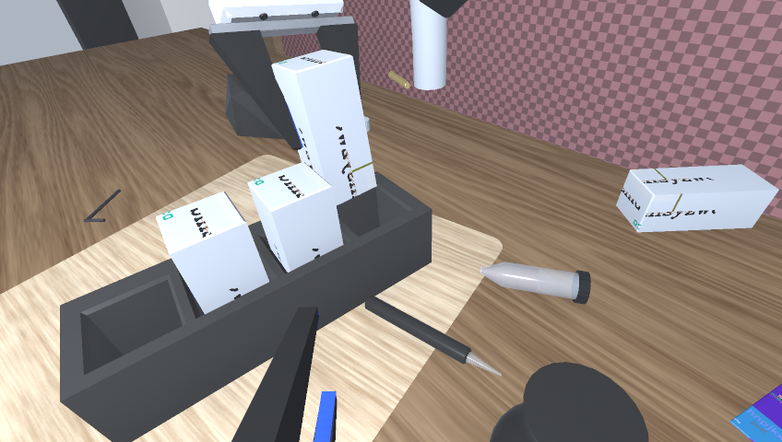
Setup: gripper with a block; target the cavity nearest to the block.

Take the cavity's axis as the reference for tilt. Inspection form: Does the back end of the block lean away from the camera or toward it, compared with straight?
The back end leans 3° away from the camera.
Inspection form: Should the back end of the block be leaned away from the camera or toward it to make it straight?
The back end should be leaned 3° toward the camera.
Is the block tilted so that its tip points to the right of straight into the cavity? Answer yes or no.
yes
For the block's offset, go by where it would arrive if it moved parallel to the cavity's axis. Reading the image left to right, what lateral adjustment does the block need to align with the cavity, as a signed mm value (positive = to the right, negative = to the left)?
+16 mm
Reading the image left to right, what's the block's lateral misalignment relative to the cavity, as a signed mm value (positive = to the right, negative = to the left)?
-16 mm
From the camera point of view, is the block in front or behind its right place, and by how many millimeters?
Behind, 21 mm
